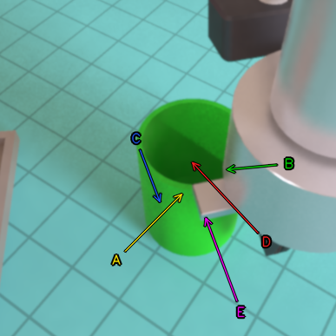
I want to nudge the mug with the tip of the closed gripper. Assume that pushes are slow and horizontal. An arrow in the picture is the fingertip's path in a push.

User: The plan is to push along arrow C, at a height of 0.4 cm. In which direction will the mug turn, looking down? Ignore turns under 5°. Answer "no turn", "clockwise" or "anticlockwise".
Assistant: anticlockwise
